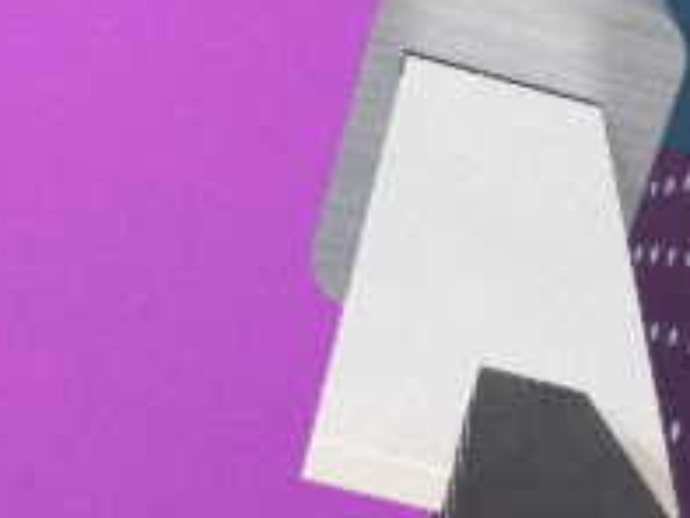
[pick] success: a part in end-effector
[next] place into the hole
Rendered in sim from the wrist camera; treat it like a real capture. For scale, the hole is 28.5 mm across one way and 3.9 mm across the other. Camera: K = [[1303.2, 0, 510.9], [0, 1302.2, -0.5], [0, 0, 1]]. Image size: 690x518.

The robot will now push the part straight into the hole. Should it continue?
Yes. It's lined up and straight, so push it straight in.
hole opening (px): (501, 92)
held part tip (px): (501, 93)
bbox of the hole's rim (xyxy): [400, 52, 602, 131]
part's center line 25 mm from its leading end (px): (500, 162)
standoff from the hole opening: 0 mm
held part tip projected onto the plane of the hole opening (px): (501, 92)
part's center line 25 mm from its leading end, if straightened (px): (500, 162)
